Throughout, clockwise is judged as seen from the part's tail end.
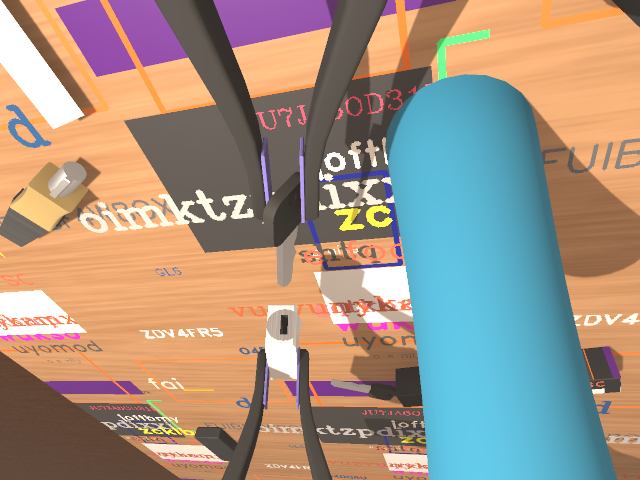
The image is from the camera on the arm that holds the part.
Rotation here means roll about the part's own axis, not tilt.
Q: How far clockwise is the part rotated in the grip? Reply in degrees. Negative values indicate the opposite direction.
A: 31.9
